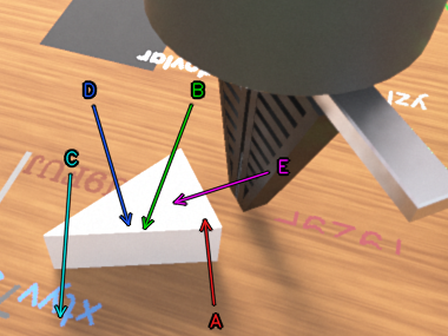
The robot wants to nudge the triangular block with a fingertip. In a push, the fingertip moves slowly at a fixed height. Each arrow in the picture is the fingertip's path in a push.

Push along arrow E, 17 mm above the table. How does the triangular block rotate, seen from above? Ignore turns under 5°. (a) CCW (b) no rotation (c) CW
b

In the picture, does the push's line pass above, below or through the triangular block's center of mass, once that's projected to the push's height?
Through it

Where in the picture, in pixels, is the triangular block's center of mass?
(151, 219)

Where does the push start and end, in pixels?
From (268, 172) to (175, 202)
